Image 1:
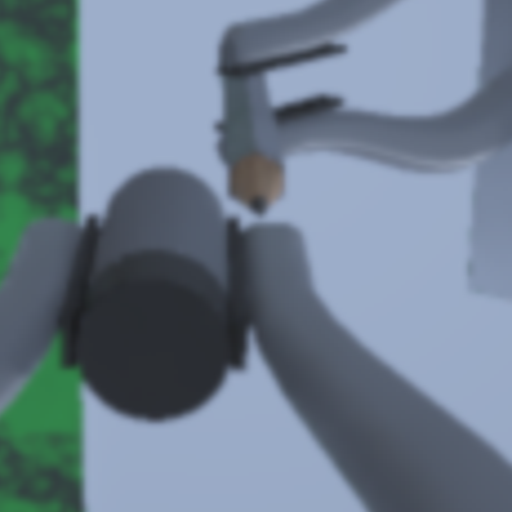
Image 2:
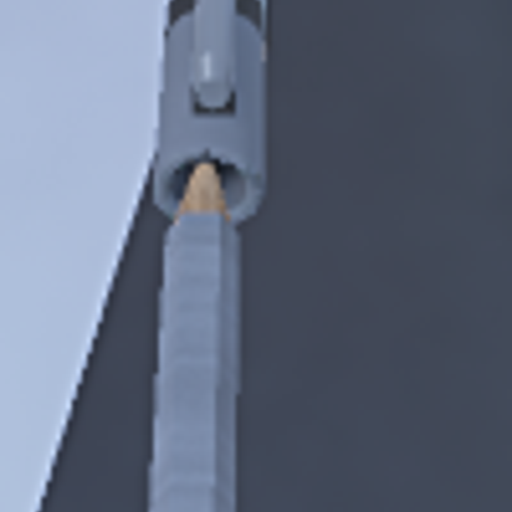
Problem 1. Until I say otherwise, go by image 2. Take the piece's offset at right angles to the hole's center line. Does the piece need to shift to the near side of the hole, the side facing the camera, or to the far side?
far

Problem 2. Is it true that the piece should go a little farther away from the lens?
Yes
